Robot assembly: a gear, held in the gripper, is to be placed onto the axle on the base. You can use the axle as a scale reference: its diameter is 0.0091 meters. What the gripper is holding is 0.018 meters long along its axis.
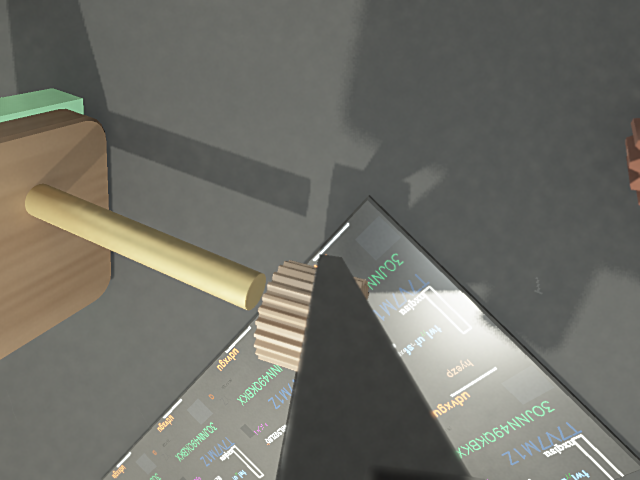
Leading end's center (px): (277, 309)
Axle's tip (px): (255, 291)
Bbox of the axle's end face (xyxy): [244, 273, 265, 310]
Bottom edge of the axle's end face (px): (247, 310)
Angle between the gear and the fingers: 68.9 degrees
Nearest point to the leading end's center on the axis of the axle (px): (278, 301)
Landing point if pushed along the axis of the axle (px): (254, 299)
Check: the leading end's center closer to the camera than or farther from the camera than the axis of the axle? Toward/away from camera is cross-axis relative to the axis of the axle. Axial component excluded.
Farther
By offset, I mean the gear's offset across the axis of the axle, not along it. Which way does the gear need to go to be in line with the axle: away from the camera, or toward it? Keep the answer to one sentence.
It needs to go toward the camera.
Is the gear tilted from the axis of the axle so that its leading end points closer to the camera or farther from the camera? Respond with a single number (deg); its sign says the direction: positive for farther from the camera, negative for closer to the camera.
-0.2
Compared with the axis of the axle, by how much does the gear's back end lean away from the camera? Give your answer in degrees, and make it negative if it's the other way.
0.2
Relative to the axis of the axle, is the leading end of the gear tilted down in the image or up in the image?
Down
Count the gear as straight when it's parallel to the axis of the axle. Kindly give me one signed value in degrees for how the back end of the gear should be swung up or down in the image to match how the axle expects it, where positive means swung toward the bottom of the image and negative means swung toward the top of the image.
+6.6°
